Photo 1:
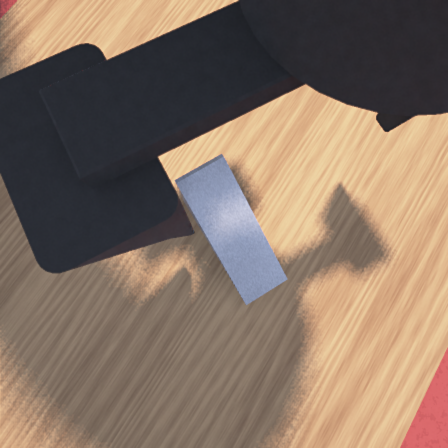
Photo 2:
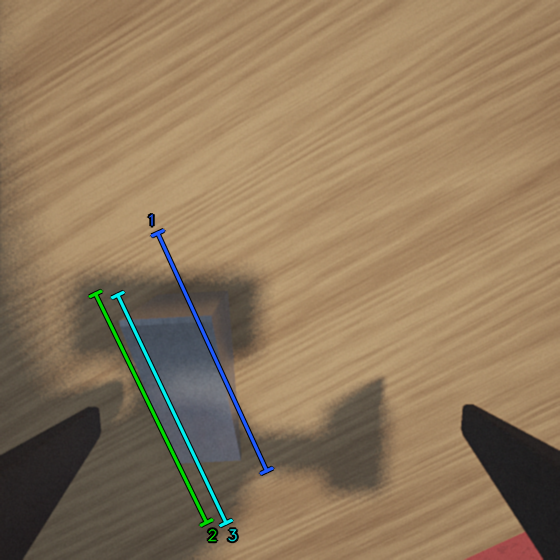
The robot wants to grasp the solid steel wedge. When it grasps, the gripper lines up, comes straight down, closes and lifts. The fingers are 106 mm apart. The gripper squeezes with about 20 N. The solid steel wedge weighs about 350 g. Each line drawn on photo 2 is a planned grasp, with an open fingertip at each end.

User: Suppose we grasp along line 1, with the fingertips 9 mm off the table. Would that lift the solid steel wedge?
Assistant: No
